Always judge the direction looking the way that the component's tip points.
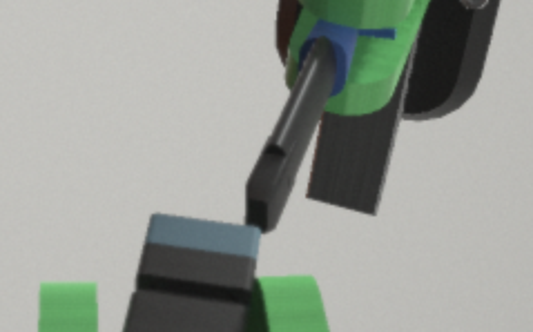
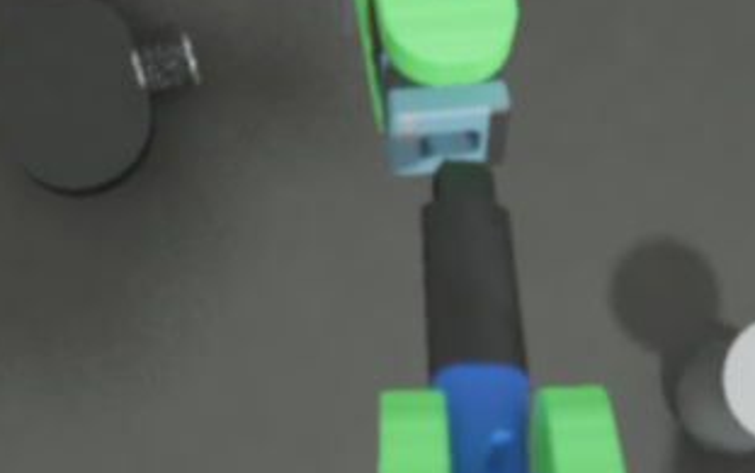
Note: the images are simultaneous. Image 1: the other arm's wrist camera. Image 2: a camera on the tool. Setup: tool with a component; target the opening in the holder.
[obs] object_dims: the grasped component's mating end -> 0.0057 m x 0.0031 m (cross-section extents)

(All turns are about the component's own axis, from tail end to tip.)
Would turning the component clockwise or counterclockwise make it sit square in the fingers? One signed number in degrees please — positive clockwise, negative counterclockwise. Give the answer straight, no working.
-6
